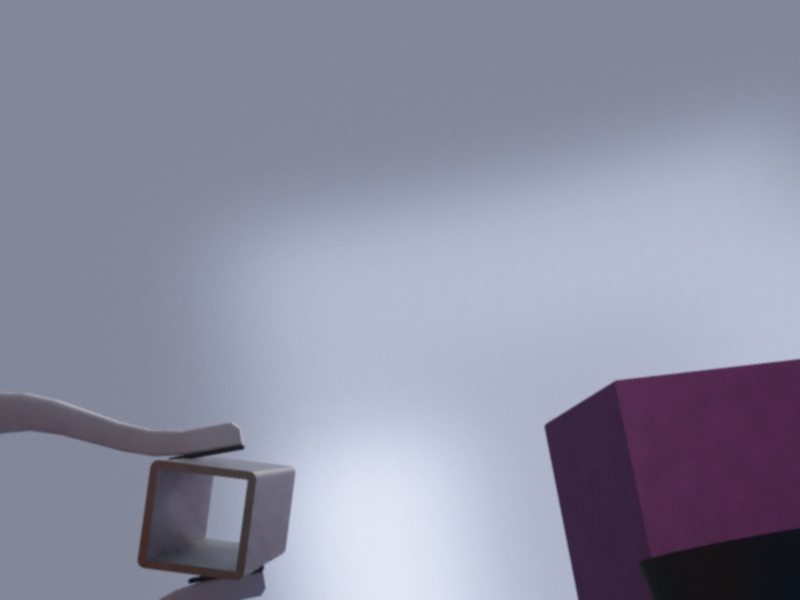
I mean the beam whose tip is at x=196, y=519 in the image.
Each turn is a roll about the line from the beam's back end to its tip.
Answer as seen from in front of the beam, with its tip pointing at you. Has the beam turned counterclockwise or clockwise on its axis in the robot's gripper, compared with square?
Clockwise
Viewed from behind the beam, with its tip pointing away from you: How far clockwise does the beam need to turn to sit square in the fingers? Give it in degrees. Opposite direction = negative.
17
